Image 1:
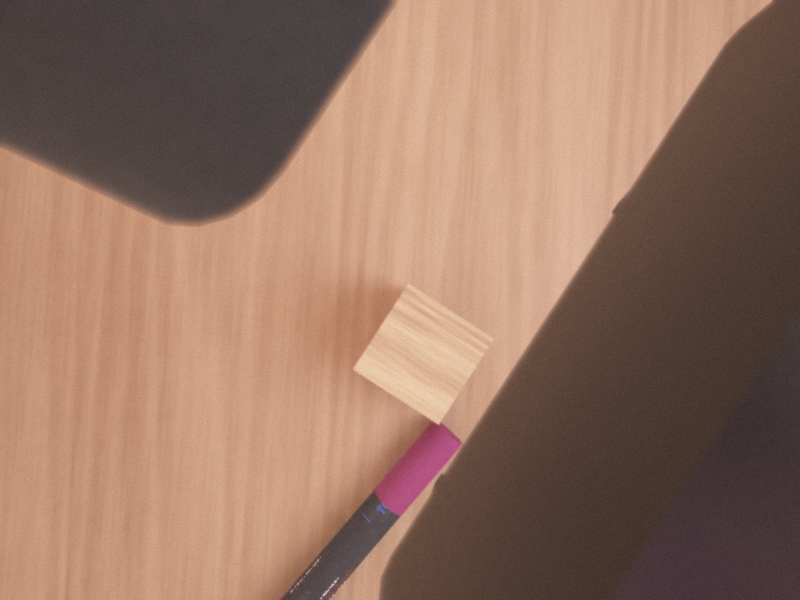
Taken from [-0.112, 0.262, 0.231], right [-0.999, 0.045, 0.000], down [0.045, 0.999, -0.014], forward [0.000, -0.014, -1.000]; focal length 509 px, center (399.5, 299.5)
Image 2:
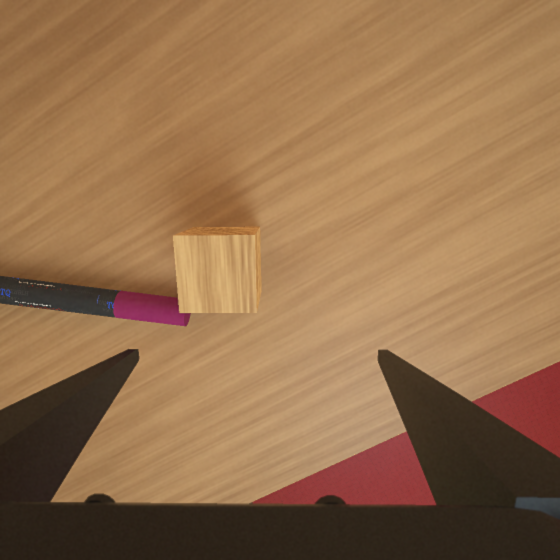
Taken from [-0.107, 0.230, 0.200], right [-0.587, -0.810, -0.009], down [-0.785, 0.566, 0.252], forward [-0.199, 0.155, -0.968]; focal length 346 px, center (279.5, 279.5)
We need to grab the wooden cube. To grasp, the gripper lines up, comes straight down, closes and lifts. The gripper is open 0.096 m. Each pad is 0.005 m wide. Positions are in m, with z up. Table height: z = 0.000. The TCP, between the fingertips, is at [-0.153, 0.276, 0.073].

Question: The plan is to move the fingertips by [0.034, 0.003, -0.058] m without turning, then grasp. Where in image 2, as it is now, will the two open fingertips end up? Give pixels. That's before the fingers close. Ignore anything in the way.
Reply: [136, 261] and [312, 261]

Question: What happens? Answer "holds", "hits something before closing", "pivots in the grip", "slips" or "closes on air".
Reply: holds
